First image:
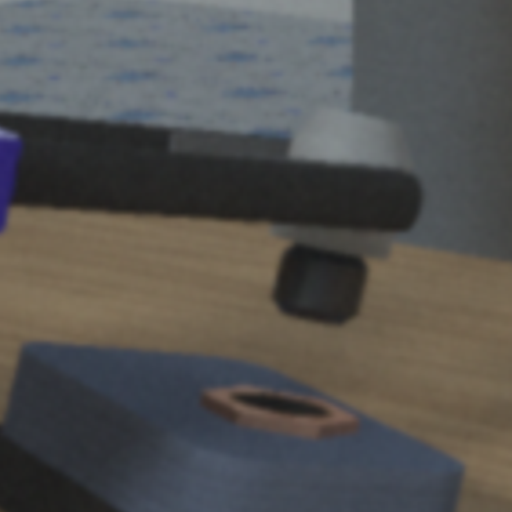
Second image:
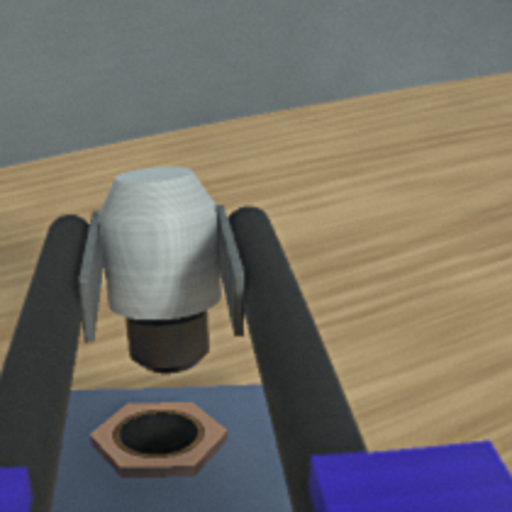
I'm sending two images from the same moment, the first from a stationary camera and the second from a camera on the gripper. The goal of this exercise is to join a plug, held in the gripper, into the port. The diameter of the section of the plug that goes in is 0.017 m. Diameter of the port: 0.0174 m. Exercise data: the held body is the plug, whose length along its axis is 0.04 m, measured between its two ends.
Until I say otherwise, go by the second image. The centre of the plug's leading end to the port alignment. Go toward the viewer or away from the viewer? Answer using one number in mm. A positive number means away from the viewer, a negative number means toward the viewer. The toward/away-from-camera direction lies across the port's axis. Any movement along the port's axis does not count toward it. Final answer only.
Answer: -0.2
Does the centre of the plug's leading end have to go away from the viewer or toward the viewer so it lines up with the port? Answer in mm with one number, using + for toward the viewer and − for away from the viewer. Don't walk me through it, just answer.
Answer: 0.2
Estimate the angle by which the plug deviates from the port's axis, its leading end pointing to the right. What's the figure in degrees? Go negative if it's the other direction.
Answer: 2.4
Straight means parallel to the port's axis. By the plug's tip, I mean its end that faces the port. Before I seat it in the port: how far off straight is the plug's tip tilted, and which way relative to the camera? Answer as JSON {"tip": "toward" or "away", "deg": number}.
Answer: {"tip": "toward", "deg": 2.7}
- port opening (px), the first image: (281, 405)
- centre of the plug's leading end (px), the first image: (311, 319)
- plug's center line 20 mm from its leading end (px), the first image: (336, 215)
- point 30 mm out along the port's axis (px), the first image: (316, 250)
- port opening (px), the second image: (158, 432)
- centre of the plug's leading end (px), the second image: (170, 361)
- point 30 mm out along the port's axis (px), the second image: (152, 306)
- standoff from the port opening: 17.3 mm
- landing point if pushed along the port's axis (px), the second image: (172, 431)
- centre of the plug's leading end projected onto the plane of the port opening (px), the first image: (291, 409)
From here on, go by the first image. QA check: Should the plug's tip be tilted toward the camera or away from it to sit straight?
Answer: The tip should be tilted 3.5° away from the camera.
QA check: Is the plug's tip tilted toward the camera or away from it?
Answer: The tip is tilted 3.5° toward the camera.
